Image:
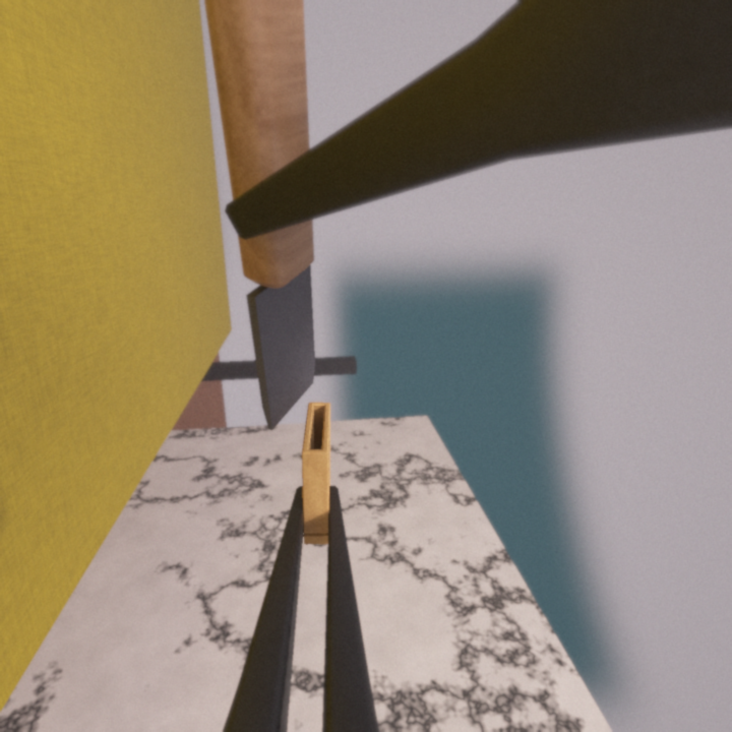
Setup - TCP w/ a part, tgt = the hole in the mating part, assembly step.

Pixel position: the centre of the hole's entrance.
x=317, y=424

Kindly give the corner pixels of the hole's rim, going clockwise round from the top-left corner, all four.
x=313, y=404, x=324, y=404, x=321, y=448, x=308, y=449

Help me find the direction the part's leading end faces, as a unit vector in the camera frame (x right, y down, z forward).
[-0.03, 0.79, 0.61]

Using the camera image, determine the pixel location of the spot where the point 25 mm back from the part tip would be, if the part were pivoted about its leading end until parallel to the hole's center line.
x=289, y=317

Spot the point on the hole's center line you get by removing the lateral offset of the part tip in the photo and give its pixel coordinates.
x=317, y=414

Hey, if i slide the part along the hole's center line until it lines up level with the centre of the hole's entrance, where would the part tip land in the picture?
x=292, y=415

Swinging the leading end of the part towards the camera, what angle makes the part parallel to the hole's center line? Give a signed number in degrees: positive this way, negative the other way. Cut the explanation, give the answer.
15

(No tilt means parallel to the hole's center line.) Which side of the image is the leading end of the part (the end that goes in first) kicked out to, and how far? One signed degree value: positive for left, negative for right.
-2°

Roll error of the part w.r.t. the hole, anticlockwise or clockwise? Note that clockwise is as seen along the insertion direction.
clockwise

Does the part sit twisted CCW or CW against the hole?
It sits twisted 27° CW.

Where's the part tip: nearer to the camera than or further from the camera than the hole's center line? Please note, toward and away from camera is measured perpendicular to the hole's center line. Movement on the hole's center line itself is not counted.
further

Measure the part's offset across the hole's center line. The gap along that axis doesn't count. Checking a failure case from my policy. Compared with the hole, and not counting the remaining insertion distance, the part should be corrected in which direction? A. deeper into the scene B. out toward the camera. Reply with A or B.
B

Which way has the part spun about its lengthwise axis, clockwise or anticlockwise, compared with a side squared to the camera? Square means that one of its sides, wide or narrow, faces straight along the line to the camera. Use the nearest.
clockwise
